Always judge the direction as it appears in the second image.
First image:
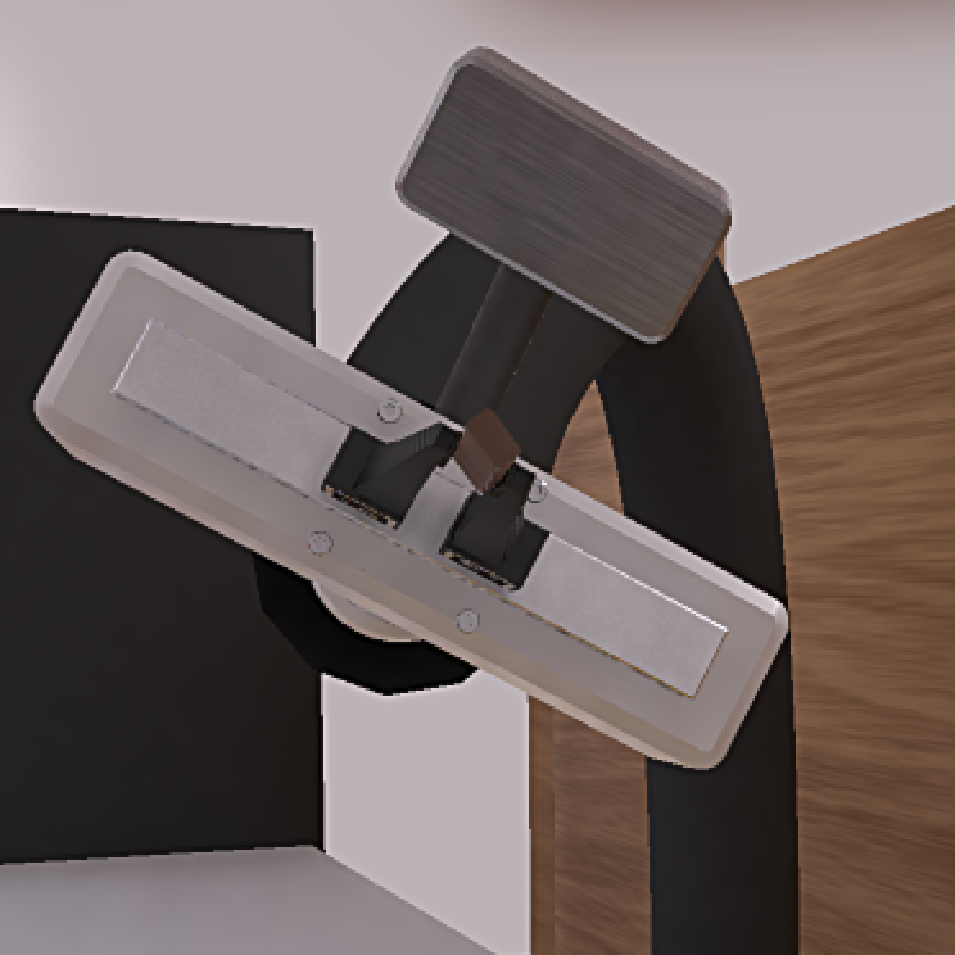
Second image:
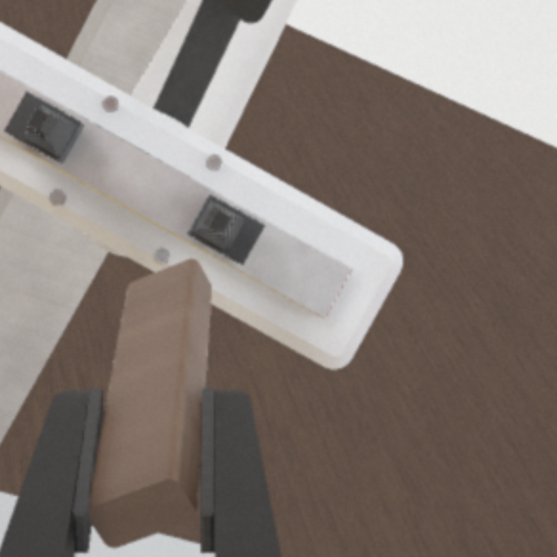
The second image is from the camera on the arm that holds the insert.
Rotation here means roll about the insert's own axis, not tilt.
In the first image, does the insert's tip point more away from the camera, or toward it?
toward

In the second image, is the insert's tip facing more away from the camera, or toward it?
away

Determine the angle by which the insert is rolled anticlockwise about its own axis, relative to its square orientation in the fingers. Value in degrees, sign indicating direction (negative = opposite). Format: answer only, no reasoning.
26

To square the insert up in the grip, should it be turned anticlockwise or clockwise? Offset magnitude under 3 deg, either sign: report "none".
clockwise
